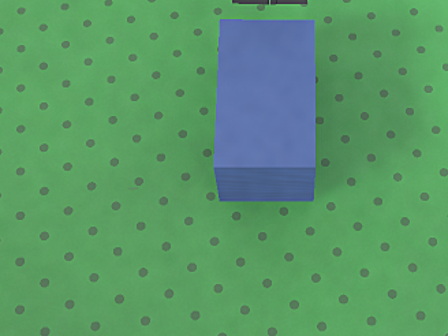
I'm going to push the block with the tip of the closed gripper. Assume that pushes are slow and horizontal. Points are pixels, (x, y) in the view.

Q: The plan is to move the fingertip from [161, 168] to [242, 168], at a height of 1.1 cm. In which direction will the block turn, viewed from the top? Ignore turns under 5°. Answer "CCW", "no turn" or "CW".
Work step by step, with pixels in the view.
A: In the view, it goes mostly right.
The center of mass is at [266, 111].
The push's line passes below the center of mass.
Pushing right, below the center of mass, turns it counterclockwise.
Answer: CCW
